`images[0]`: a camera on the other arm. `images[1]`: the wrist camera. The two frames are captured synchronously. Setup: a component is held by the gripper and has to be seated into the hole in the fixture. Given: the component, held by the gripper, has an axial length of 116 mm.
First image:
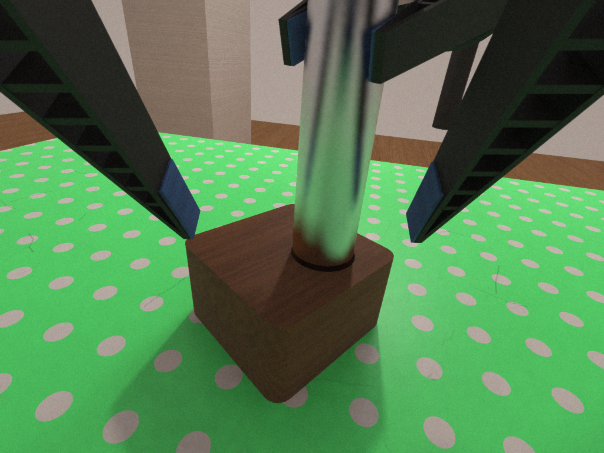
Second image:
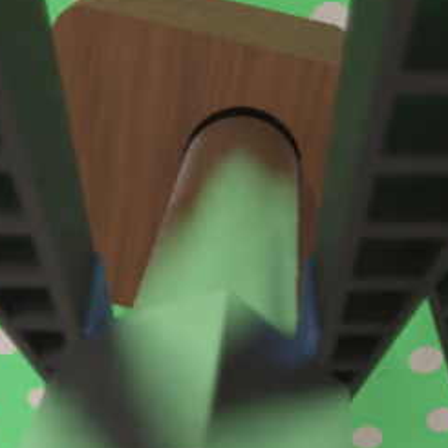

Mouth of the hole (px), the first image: (322, 252)
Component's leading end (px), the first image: (322, 247)
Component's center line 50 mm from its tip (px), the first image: (337, 125)
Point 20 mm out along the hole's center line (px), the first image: (328, 210)
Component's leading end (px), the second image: (240, 175)
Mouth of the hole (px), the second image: (241, 169)
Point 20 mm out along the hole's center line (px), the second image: (234, 205)
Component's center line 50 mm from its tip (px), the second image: (220, 285)
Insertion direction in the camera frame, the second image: [0.10, -0.62, 0.78]
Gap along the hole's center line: 2.6 mm
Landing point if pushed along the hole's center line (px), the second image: (241, 171)
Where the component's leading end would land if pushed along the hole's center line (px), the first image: (322, 252)
